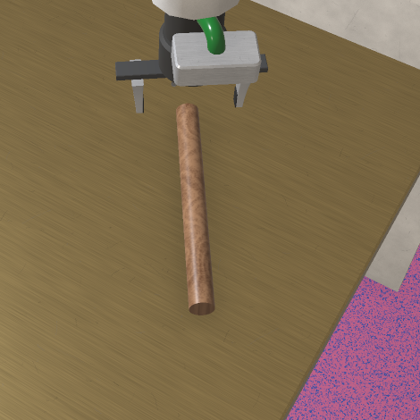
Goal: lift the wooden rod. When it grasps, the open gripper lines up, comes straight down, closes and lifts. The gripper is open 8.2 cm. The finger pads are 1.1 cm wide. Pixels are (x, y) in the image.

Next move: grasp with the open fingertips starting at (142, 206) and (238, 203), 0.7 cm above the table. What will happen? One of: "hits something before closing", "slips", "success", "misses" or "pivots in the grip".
success
